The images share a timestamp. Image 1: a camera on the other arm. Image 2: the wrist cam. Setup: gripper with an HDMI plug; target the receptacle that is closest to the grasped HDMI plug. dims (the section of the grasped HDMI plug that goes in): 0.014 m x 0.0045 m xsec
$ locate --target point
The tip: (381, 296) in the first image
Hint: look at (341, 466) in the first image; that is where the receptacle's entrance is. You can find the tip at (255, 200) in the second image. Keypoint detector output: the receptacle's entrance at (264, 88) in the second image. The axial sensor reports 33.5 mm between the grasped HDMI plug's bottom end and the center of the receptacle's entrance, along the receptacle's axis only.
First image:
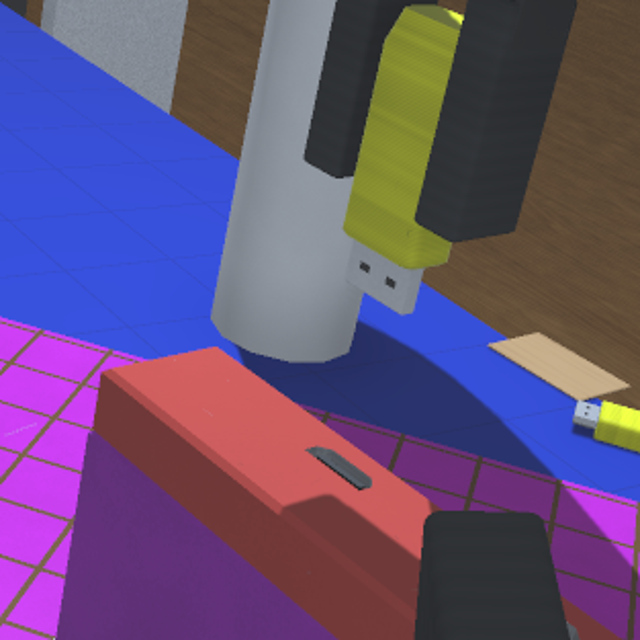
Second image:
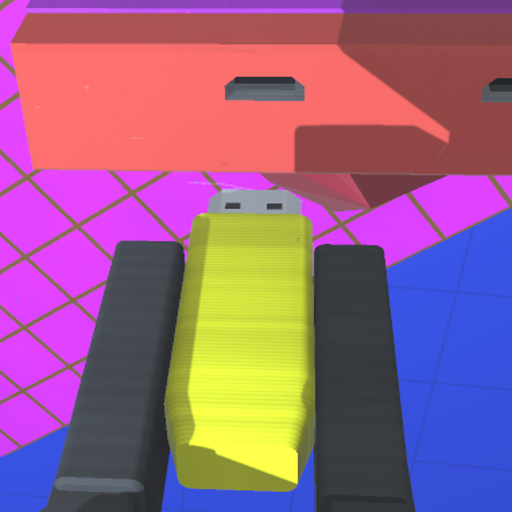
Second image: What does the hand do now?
It's lined up and straight, so slide it straight in.
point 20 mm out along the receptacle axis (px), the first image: (365, 367)
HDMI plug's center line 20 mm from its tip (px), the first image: (408, 185)
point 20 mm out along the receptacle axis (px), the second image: (260, 150)
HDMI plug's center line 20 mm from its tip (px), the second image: (249, 291)
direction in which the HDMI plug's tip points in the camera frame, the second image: [0.06, -0.54, 0.84]
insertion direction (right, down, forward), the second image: [0.07, -0.54, 0.84]
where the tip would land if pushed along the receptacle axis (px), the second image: (263, 88)
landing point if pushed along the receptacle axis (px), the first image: (341, 466)
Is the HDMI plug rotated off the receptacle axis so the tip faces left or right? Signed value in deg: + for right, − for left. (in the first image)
0
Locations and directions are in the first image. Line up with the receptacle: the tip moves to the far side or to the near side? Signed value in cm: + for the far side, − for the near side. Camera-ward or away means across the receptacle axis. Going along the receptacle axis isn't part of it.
-0.02
